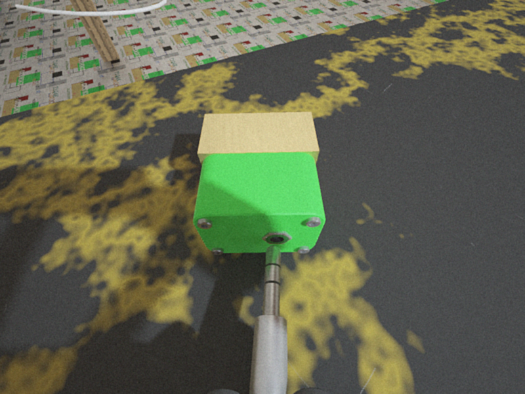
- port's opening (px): (276, 239)
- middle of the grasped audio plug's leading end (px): (273, 248)
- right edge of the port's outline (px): (284, 239)
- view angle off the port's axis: 67°
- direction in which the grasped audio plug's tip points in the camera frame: [0.07, -0.71, 0.70]
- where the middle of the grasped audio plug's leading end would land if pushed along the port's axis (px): (273, 240)
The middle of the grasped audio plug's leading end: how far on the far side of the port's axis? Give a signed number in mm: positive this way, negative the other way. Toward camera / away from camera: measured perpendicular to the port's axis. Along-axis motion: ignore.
0.5
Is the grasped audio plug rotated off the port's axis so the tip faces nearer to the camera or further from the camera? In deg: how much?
11° further
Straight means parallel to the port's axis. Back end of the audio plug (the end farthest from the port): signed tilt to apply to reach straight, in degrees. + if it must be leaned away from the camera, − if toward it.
11°
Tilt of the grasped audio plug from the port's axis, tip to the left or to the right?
right
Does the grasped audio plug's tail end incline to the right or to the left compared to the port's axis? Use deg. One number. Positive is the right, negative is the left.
-4
